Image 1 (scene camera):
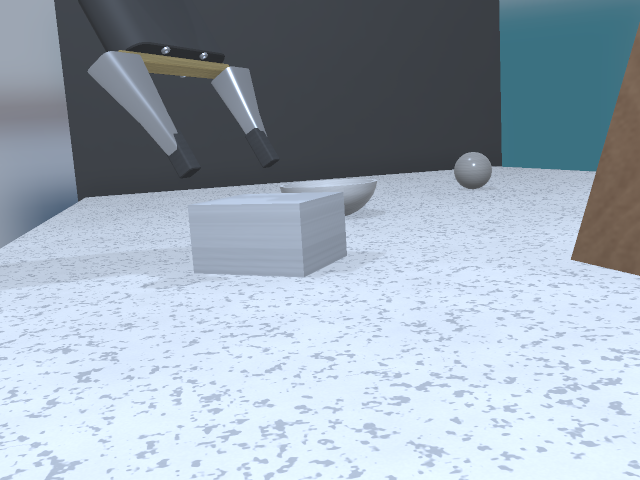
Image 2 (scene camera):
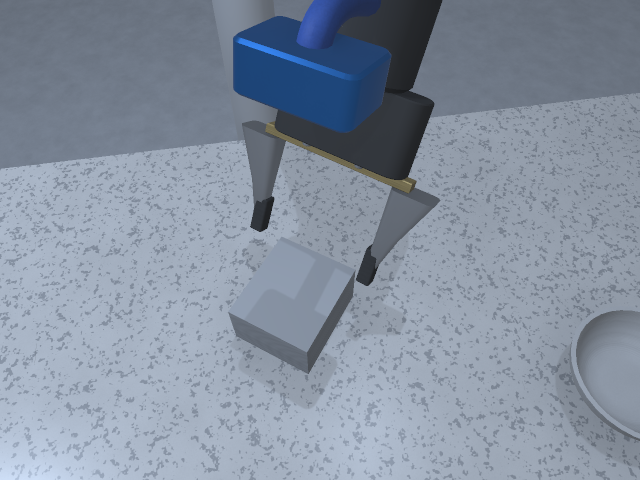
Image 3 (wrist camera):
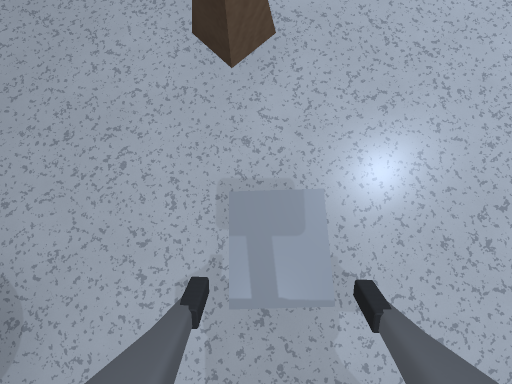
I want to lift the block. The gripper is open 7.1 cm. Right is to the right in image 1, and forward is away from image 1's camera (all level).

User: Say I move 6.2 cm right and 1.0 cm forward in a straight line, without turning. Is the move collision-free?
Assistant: Yes.
